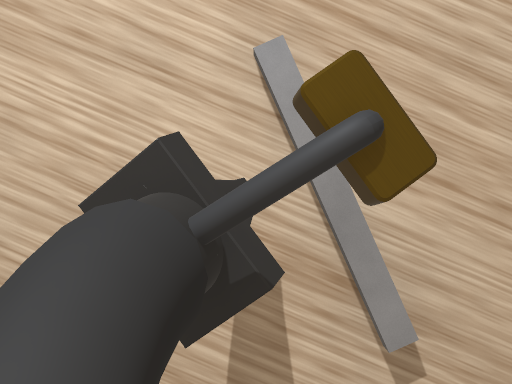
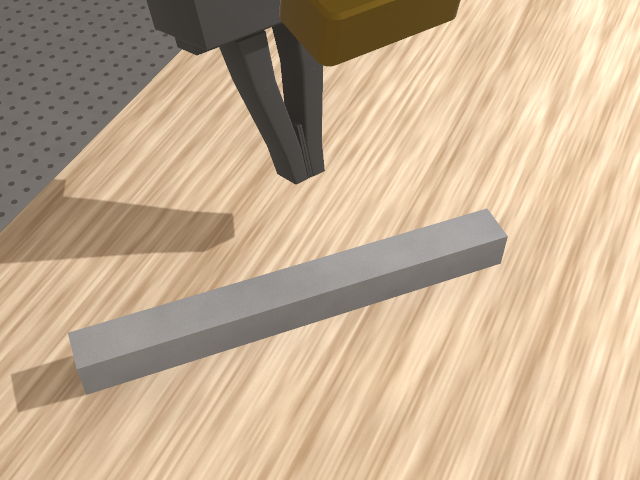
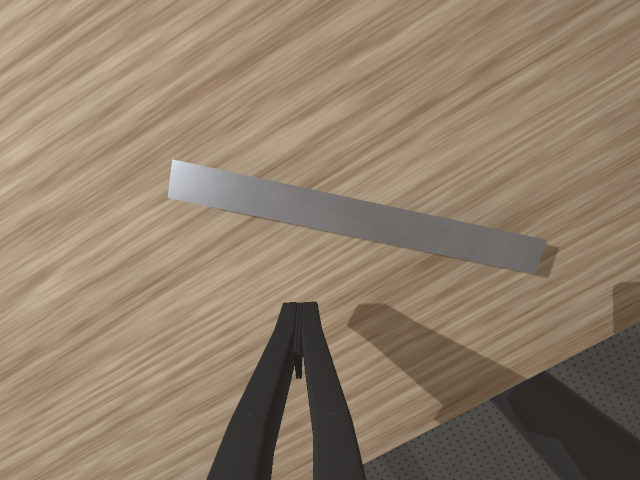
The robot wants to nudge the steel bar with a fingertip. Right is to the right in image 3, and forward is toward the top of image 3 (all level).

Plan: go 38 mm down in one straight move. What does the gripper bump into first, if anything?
The table
